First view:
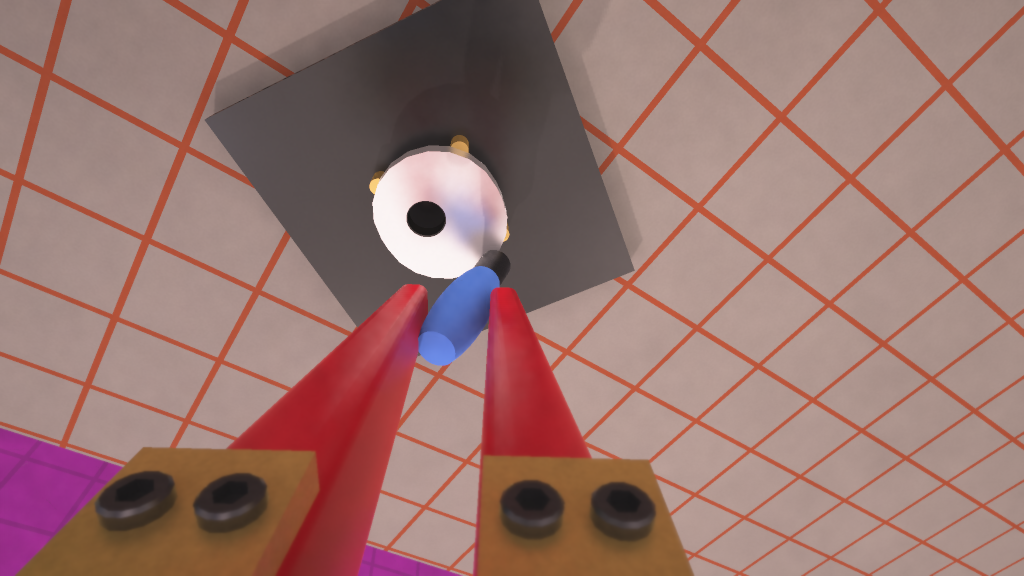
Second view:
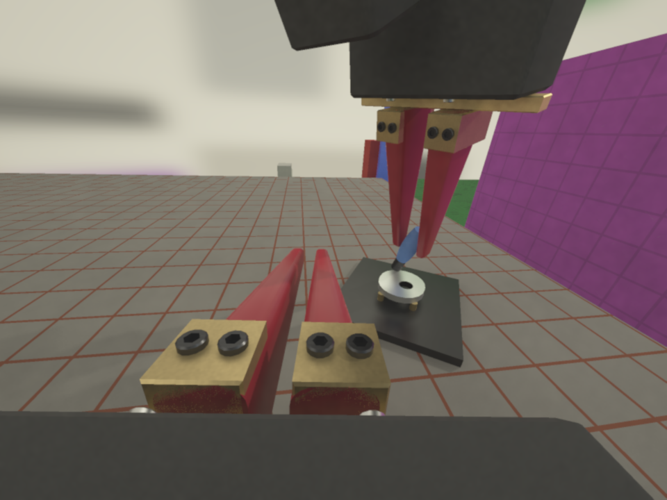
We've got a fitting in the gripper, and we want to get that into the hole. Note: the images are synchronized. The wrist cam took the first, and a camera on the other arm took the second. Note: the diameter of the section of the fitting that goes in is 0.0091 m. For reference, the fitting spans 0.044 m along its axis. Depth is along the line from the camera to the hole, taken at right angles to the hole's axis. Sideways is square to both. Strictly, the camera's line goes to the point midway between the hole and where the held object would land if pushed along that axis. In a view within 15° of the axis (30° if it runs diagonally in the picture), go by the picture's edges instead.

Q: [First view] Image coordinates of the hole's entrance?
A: (426, 219)
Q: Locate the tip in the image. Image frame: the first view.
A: (496, 263)
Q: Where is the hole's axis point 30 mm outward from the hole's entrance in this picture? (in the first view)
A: (418, 272)
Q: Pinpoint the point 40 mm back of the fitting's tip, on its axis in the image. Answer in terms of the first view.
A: (442, 339)
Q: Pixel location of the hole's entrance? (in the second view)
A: (406, 285)
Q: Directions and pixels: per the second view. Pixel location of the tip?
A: (395, 267)
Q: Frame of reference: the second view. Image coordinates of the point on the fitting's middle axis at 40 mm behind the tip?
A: (418, 234)
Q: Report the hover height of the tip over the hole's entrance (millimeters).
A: 1.7 mm
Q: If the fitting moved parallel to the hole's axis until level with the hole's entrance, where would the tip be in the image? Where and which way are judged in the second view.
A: (395, 269)
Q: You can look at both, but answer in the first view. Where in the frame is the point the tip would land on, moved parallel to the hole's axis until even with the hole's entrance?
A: (495, 260)
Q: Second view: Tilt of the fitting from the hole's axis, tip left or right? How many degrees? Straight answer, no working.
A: left, 17.6°
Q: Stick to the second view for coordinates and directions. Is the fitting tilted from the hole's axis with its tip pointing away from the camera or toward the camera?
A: away
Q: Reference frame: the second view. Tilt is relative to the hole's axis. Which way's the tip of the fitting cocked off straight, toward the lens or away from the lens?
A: Away
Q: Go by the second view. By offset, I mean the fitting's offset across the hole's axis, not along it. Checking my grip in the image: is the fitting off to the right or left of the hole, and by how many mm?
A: Left, 10.8 mm
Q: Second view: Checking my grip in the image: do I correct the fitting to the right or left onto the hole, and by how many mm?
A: Right, 10.8 mm
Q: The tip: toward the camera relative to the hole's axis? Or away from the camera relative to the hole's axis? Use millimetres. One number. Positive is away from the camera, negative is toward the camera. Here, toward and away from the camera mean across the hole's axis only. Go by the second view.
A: 21.2
